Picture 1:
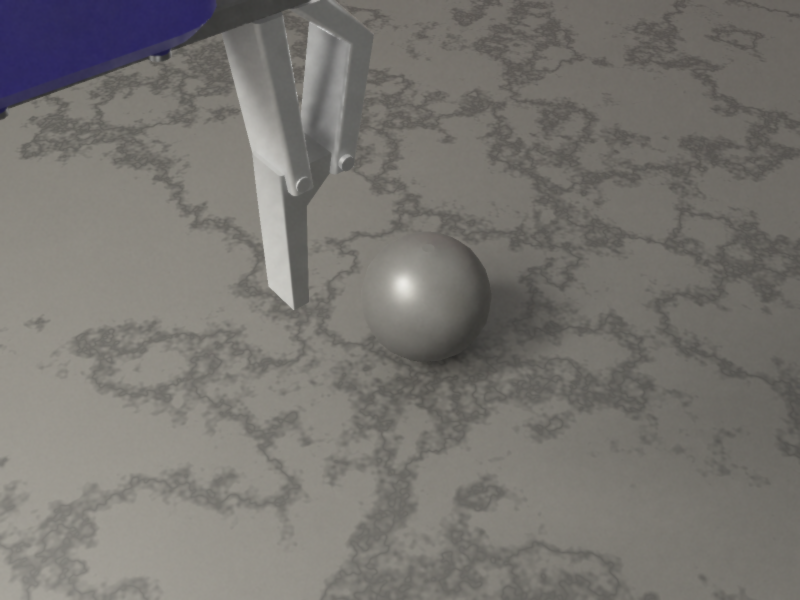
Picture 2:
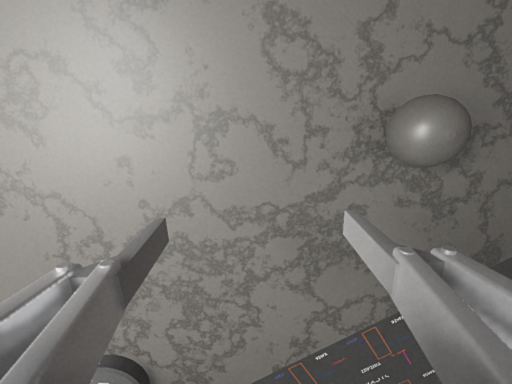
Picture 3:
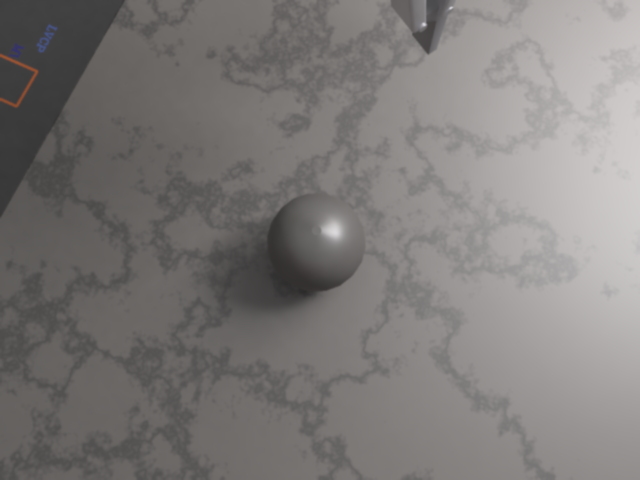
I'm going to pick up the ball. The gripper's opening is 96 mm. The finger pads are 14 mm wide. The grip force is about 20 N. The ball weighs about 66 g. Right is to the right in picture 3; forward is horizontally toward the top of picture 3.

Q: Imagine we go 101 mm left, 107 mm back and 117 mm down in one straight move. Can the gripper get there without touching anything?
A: No
